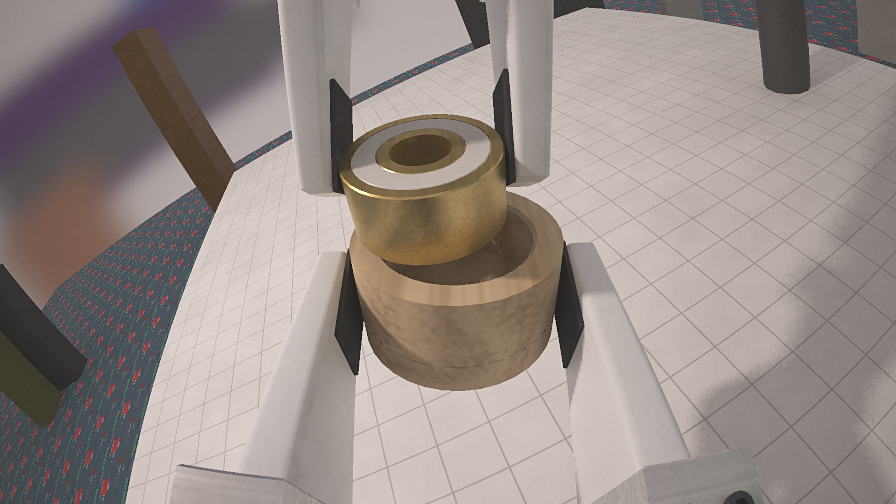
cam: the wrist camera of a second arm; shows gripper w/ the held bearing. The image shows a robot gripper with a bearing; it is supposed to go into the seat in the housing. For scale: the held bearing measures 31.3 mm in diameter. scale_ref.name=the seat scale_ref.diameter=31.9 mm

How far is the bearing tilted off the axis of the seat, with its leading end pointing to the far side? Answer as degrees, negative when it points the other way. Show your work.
Leading end at (430, 212)
10 mm back along its center line: (423, 171)
If it were straight, that would be at (427, 167)
The difference has a component of 2.6 px to the near side
At about 2.16 px/mm, that's 2.6 / 2.16 = 1.2 mm
Its rear end leans asin(1.2 / 10) = 7° that way, so its leading end points to the far side
=> 7

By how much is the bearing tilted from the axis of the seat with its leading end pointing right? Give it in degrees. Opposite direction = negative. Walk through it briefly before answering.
Leading end at (430, 212)
10 mm back along its center line: (423, 171)
If it were straight, that would be at (427, 167)
The difference has a component of 3.4 px left
At about 5.18 px/mm, that's 3.4 / 5.18 = 0.7 mm
Its rear end leans asin(0.7 / 10) = 4° that way, so its leading end points right
=> 4

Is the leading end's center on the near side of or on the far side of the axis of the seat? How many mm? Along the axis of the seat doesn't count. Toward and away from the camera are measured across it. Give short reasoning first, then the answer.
Leading end at (430, 212), seat at (456, 233)
Gap along the axis ≈ 4.3 mm
Pushed straight in, it lands at (431, 229)
Its miss has a component of 5.1 px to the far side
Scale that way ≈ 2.59 px/mm
Offset = 5.1 / 2.59 = 2.0 mm
=> 2.0 mm to the far side

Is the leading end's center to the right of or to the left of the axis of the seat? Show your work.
Leading end at (430, 212), seat at (456, 233)
Gap along the axis ≈ 4.3 mm
Pushed straight in, it lands at (431, 229)
Its miss has a component of 24.3 px left
Scale that way ≈ 4.8 px/mm
Offset = 24.3 / 4.8 = 5.1 mm
=> Left

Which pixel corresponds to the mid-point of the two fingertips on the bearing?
(425, 189)

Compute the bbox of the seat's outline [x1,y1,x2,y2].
[379, 196, 533, 282]

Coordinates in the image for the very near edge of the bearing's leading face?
(431, 264)

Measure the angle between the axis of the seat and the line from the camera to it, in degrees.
57

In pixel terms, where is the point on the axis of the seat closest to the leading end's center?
(455, 215)
